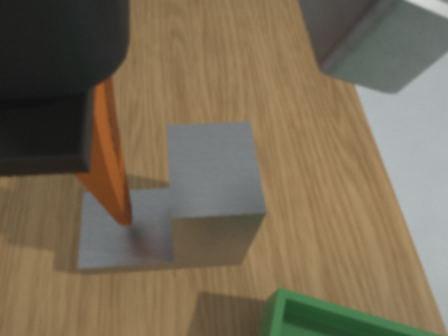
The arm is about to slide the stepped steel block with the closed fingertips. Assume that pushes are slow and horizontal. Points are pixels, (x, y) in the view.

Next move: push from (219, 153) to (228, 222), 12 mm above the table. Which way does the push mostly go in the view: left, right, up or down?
down

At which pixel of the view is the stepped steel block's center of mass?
(190, 209)

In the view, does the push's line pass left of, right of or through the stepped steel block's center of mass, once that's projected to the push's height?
Right of it

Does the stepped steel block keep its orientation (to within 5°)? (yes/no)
no
